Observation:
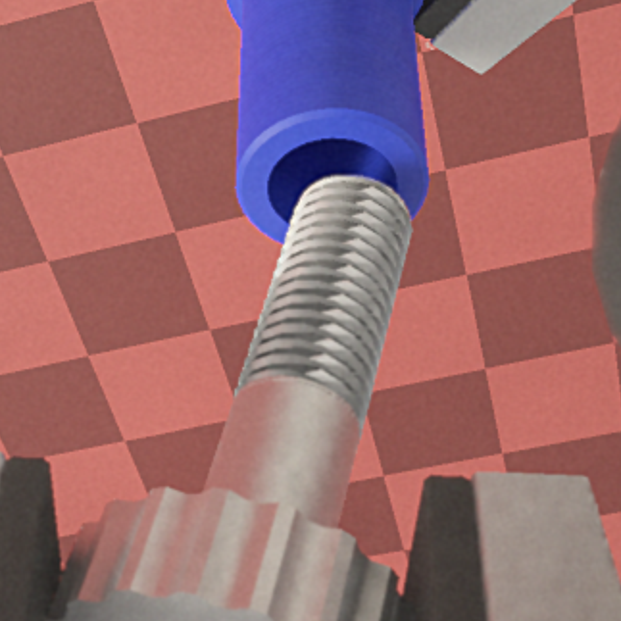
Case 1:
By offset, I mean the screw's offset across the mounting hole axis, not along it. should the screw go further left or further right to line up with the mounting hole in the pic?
further left
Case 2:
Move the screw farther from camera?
No
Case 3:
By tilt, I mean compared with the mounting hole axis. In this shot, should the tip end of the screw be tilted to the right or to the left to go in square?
It should be tilted to the left.
